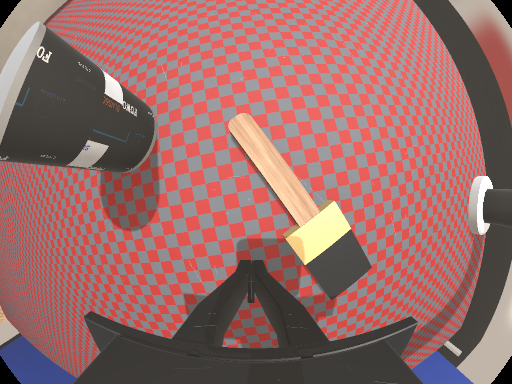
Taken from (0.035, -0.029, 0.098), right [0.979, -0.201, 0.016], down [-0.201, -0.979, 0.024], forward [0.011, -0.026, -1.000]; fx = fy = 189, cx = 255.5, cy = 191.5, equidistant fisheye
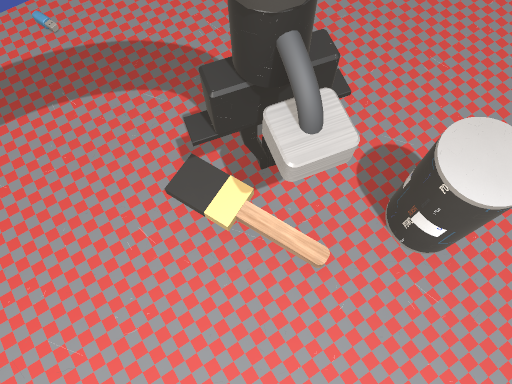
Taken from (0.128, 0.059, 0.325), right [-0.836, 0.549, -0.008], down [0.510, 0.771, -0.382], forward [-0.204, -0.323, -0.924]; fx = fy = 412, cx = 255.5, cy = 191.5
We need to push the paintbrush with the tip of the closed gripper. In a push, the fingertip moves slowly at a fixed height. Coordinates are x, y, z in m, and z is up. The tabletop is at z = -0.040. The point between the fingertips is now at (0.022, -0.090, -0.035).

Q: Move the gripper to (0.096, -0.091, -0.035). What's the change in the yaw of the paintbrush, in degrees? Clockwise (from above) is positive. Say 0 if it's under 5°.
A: -28

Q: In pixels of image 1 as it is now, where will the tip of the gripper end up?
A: (343, 248)

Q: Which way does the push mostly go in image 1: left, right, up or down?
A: right

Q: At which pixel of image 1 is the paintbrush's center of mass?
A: (311, 223)

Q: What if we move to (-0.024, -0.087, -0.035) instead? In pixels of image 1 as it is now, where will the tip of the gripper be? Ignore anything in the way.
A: (194, 274)
